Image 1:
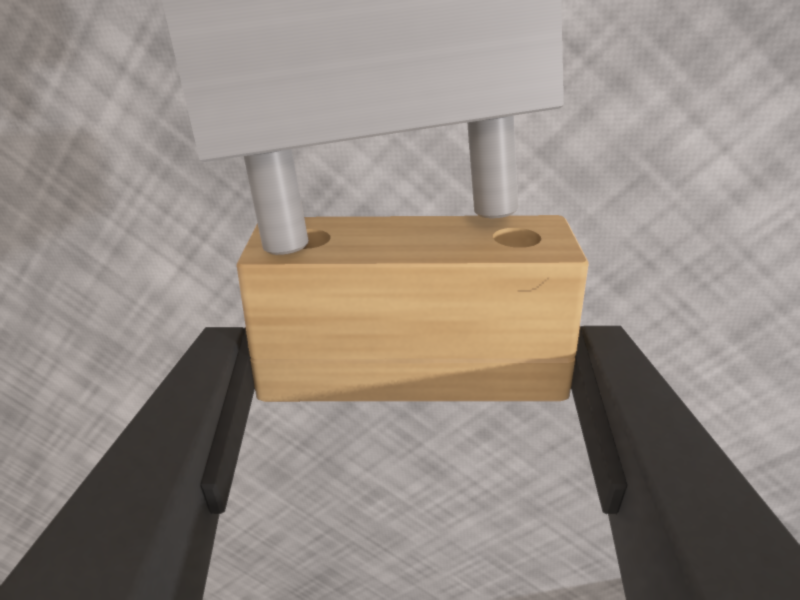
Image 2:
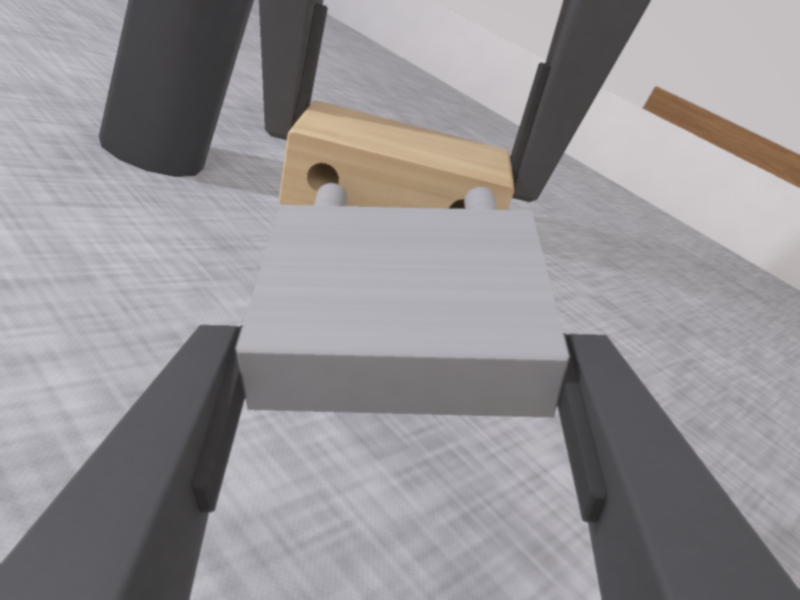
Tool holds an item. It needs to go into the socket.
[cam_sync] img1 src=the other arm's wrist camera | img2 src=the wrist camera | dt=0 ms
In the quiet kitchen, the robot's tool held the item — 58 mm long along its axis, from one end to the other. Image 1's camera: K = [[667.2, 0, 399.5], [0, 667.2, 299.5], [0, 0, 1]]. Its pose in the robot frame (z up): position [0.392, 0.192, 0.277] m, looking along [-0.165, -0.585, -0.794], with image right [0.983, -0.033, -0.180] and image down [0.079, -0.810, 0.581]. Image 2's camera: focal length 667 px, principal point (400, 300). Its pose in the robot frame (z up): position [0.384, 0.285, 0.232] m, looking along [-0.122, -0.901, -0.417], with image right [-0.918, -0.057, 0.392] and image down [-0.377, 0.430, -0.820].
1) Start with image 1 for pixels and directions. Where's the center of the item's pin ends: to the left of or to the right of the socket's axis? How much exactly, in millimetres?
2.8 mm left
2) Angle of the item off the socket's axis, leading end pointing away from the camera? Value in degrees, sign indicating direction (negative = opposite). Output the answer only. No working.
-6.6
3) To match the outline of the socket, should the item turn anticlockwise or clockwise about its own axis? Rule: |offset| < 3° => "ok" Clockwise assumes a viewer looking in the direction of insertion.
Clockwise
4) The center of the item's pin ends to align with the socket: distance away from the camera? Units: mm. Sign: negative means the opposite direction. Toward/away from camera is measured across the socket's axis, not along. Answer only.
+1.3
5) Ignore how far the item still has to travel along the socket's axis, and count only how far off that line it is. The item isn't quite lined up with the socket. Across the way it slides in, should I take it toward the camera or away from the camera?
away
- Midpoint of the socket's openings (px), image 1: (411, 238)
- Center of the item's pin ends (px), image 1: (393, 230)
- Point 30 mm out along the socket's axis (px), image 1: (410, 34)
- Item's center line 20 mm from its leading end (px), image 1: (376, 96)
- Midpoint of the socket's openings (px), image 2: (393, 196)
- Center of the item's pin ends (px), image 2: (406, 197)
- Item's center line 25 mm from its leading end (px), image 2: (404, 262)
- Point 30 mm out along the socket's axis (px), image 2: (376, 257)
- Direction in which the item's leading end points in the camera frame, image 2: [0.02, -0.63, 0.78]
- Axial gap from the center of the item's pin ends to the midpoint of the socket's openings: 1.9 mm
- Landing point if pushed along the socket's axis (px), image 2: (406, 194)
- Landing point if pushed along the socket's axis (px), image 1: (393, 241)
